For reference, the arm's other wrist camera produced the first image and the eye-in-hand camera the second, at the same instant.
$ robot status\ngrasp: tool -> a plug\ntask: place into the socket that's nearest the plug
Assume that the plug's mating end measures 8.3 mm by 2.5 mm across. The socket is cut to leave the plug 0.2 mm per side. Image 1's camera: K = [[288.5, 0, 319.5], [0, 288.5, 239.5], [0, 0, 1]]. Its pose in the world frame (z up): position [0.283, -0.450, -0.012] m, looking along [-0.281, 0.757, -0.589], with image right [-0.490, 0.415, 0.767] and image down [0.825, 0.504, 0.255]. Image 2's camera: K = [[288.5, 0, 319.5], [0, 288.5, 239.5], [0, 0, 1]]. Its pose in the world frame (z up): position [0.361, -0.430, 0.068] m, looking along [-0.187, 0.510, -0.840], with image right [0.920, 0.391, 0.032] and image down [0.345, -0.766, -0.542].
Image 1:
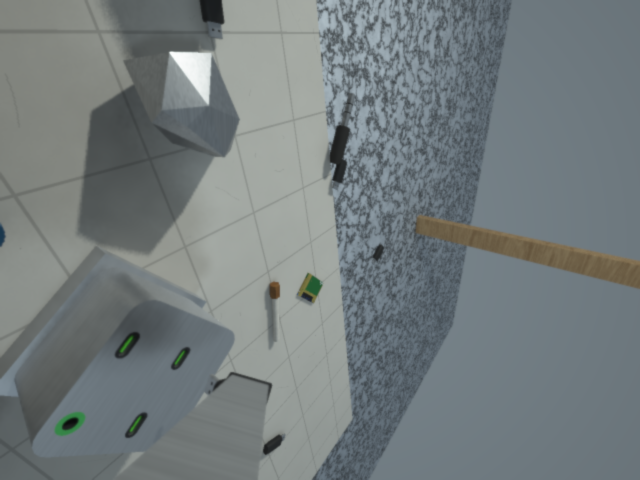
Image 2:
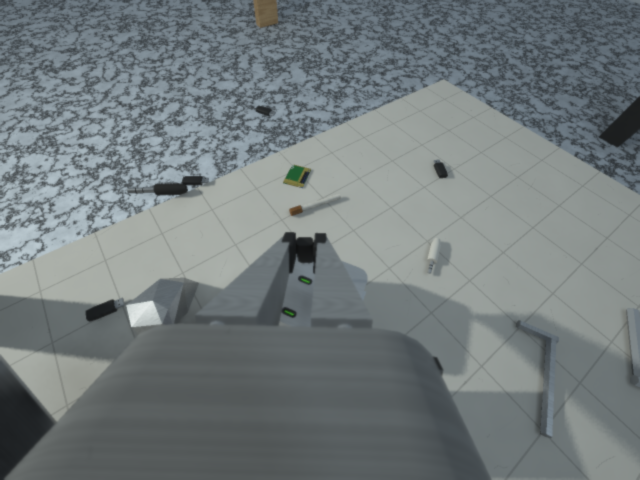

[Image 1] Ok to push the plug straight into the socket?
Not yet. Swing the plug's back end 2.1° left, pivoting on its tip. Twist it 21.7° clockwise, as seen from its back end. Move the plug 0.0010 m left and 0.0028 m toward the camera. Then push it straight in.

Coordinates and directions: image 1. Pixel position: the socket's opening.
(180,358)

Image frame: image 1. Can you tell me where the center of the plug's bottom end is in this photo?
(208,382)

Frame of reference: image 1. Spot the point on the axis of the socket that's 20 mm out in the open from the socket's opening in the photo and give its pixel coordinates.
(204,382)

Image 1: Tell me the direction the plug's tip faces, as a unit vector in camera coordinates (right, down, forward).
[-0.79, -0.22, 0.58]

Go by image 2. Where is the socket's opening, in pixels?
(305,280)

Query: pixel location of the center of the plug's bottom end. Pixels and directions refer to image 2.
(306,263)

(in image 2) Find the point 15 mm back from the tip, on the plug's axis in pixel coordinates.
(305,252)

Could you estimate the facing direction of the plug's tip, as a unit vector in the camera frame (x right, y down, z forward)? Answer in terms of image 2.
[0.00, 0.55, 0.83]

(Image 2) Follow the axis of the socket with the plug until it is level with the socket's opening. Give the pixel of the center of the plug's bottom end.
(306,276)

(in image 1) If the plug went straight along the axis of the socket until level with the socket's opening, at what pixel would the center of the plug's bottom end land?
(185,359)

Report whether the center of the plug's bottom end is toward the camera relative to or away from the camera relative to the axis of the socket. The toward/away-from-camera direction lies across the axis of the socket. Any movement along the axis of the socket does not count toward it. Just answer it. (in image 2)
away
